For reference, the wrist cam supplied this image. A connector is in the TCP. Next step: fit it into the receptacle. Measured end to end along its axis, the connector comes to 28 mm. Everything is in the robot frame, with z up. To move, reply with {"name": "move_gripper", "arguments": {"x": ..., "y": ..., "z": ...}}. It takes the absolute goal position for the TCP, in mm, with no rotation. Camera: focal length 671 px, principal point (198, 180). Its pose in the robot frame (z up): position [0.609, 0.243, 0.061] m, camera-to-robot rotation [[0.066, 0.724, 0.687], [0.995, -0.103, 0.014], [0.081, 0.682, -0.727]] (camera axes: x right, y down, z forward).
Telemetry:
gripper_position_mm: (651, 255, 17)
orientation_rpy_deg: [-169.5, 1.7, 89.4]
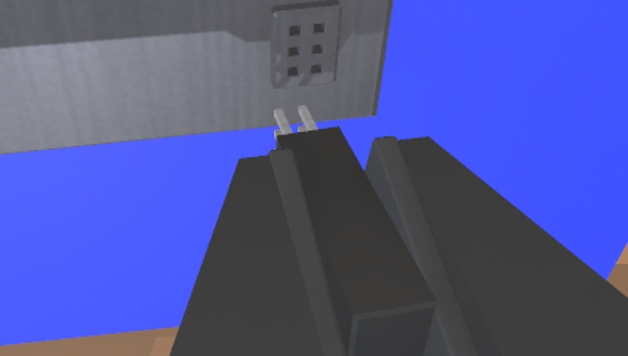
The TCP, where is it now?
(651, 255, 17)
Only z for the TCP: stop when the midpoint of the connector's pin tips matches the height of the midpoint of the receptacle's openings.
{"name": "move_gripper", "arguments": {"x": 651, "y": 255, "z": 10}}
